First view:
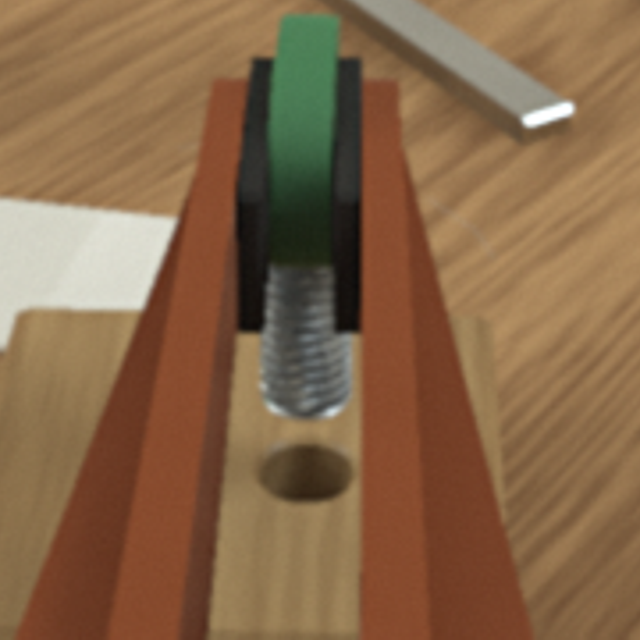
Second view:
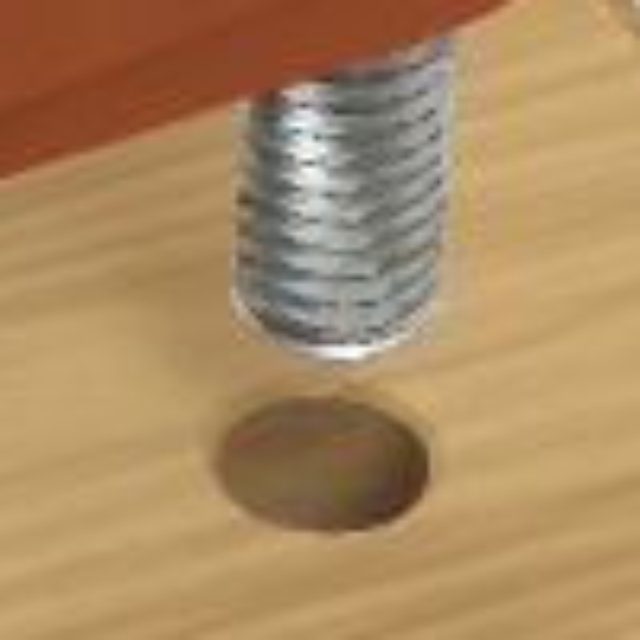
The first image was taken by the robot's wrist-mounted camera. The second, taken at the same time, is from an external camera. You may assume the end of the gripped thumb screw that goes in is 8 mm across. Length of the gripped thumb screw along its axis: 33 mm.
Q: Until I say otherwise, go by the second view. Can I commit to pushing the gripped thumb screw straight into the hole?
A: Yes. It's lined up and straight, so push it straight in.
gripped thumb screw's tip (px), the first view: (306, 395)
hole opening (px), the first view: (306, 468)
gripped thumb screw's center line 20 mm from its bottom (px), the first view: (306, 190)
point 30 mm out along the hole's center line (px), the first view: (306, 163)
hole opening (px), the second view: (323, 454)
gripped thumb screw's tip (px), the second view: (333, 299)
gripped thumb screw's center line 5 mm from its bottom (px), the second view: (339, 193)
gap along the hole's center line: 7 mm
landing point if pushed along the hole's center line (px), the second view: (323, 454)
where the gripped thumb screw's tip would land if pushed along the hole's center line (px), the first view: (306, 468)
